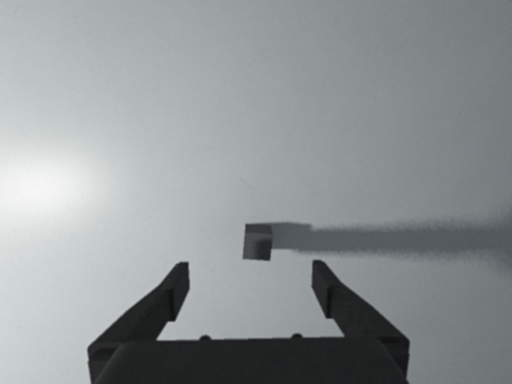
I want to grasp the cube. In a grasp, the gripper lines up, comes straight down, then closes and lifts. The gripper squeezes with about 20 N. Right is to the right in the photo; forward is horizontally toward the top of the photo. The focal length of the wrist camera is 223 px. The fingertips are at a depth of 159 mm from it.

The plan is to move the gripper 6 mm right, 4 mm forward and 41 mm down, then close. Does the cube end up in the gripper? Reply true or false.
true
